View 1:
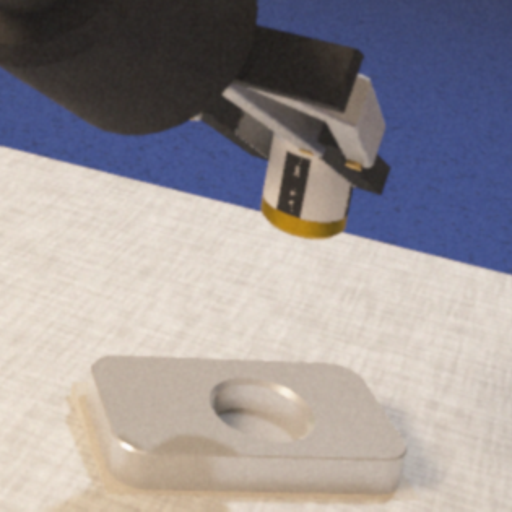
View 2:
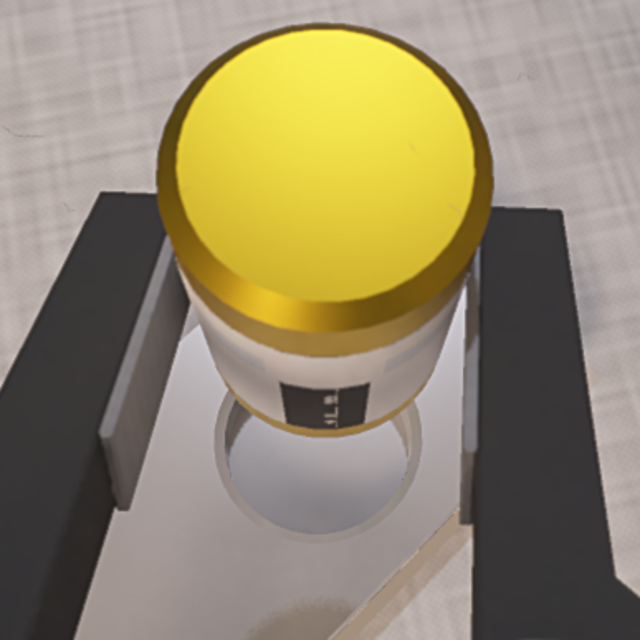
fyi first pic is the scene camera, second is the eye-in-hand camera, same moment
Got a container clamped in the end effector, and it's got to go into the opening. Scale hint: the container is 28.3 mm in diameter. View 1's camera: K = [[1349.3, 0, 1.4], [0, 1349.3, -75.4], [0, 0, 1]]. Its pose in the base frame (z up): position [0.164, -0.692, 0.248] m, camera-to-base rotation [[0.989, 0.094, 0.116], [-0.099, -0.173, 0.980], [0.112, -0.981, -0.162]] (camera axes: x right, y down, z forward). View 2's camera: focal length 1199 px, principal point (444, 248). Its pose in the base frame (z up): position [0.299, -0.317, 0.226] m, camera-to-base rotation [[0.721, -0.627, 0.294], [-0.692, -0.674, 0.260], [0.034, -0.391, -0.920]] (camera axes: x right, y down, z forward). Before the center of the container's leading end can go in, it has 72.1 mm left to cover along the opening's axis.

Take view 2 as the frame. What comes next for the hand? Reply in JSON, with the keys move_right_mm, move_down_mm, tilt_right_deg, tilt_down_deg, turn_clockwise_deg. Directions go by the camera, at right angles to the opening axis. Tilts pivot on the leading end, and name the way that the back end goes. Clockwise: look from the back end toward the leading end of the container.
{"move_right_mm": -1.0, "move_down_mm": 0.4, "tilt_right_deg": 0, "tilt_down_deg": 0, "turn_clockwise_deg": 0}
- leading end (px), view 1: (301, 222)
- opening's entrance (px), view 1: (261, 408)
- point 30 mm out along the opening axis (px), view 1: (276, 332)
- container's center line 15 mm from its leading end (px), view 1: (309, 181)
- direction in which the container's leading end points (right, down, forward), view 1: [-0.12, 0.96, 0.24]
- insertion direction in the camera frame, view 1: [-0.12, 0.96, 0.25]
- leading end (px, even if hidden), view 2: (327, 326)
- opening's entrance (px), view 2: (319, 437)
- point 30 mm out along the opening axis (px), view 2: (319, 402)
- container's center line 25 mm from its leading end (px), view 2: (327, 259)
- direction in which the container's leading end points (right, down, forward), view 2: [-0.09, 0.33, 0.94]
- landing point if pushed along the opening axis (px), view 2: (324, 435)
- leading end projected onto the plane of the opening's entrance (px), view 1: (264, 409)
